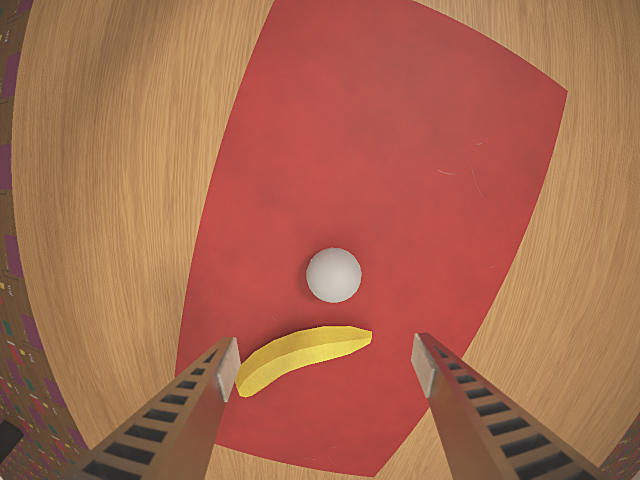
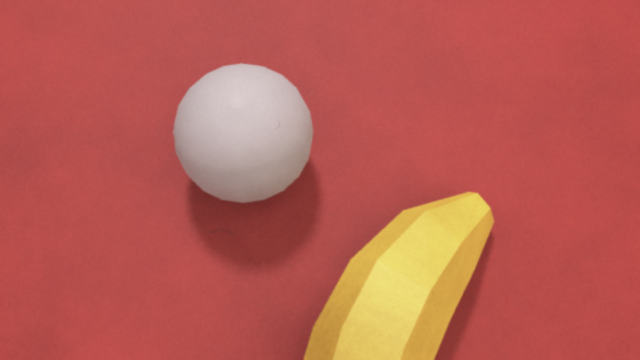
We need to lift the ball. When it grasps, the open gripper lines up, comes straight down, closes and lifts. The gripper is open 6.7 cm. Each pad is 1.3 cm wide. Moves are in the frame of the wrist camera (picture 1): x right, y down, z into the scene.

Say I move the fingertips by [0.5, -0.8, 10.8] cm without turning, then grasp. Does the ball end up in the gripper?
No.

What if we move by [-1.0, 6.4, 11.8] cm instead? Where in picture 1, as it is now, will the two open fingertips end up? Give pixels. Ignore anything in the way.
[267, 374] and [352, 374]

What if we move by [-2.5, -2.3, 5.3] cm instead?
[217, 276] and [340, 275]
